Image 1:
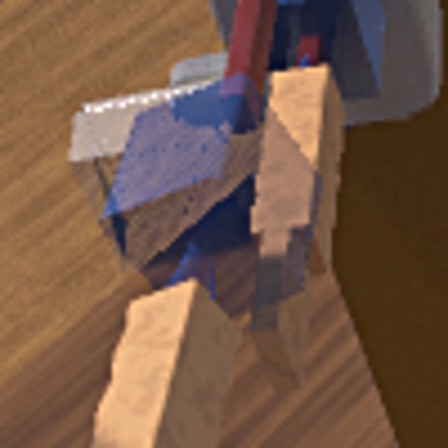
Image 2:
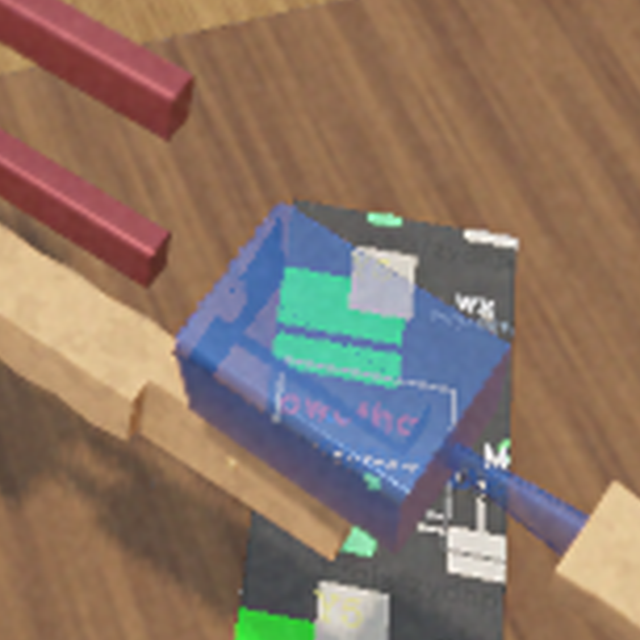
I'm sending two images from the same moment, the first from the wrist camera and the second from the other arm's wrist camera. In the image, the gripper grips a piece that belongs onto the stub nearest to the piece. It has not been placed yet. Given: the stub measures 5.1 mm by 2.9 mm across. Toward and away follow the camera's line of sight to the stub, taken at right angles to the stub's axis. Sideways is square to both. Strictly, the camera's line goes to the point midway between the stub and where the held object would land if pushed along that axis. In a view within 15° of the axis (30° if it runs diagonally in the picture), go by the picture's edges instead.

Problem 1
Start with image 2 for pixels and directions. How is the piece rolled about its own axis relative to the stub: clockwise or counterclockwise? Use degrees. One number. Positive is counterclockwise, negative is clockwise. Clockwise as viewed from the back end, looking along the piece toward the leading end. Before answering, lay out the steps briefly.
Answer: Across its leading end, its midline runs from (178, 378) to (285, 237)
Matched to the stub, that would run from (178, 368) to (283, 249)
So it's rolled about 15° counterclockwise
Final answer: +15

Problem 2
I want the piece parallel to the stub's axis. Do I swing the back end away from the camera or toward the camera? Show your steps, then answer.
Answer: If it were straight, the piece would be seen about 78° from end-on
It's seen about 76° from end-on
Its back end leans 78 - 76 = 2° toward the camera, so its leading end points away from the camera
Final answer: away

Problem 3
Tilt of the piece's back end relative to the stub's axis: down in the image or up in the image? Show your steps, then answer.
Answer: Leading end at (232, 307)
30 mm back along its center line: (591, 547)
If it were straight, that would be at (599, 535)
The difference has a component of 14.4 px down in the image
At about 14.59 px/mm, that's 14.4 / 14.59 = 1.0 mm
Its back end leans asin(1.0 / 30) = 2° that way, so its leading end points up in the image
Final answer: down

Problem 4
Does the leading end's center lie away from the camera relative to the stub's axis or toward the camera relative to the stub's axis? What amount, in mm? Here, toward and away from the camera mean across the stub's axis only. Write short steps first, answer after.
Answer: Image 2: leading end at (232, 307), stub at (158, 261)
Image 1: leading end at (231, 149), stub at (238, 114)
Let g be the gap along the axis, d the offset away from image 2's camera, and s the offset downward in image 2
s ≈ 0.0 mm
In image 2 it looks 6.5 mm out along the axis: 0.97 g + 0.26 d = 6.5
In image 1 it looks -0.1 mm across the axis (right is positive): 0.84 d - 0.55 s = -0.1
Solving: g = 6.7 mm, d = -0.1 mm
Final answer: toward, 0.1 mm
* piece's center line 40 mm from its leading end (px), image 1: (166, 396)
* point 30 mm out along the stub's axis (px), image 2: (511, 480)
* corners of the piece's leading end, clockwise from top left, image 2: (281, 195), (287, 276), (186, 411), (168, 342)
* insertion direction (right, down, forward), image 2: [-0.80, -0.47, 0.38]
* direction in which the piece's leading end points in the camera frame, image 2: [-0.77, -0.49, 0.41]
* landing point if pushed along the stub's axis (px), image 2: (158, 261)
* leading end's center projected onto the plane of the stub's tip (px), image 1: (237, 113)
